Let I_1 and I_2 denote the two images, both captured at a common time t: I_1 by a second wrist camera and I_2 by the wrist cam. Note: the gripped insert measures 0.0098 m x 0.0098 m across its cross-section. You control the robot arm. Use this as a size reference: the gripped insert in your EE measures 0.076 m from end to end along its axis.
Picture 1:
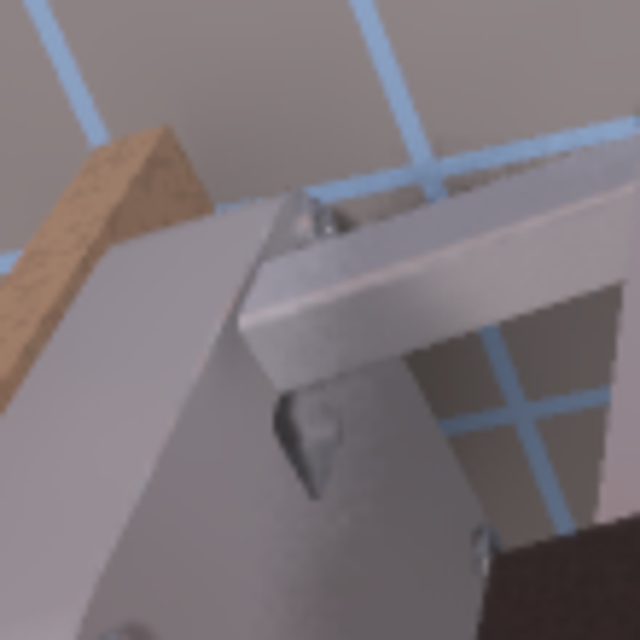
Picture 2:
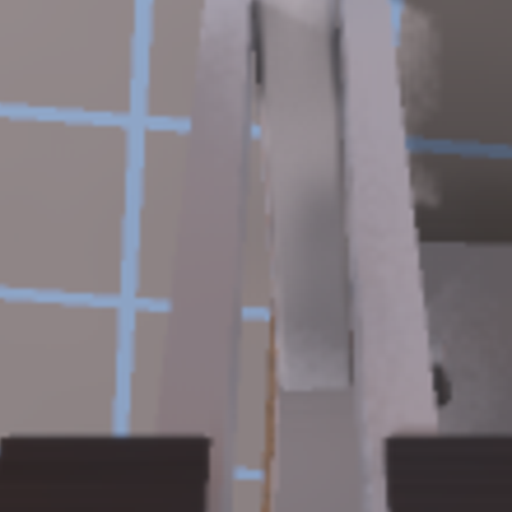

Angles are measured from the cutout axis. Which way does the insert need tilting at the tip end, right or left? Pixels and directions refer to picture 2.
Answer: Left
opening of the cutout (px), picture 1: (309,425)
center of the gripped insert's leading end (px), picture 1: (274,326)
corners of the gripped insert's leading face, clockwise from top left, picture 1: (266,255), (311,328), (283,400), (234,324)
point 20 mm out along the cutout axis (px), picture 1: (491,373)
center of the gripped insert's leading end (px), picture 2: (315,356)
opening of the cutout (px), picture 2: (406,369)
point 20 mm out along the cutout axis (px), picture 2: (411,251)
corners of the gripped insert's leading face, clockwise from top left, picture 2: (279,326), (351,324), (354,388), (278,390)
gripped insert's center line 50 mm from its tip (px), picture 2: (297,41)
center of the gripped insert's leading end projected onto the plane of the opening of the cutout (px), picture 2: (315,366)
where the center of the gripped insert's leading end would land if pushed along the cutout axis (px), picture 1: (259,331)
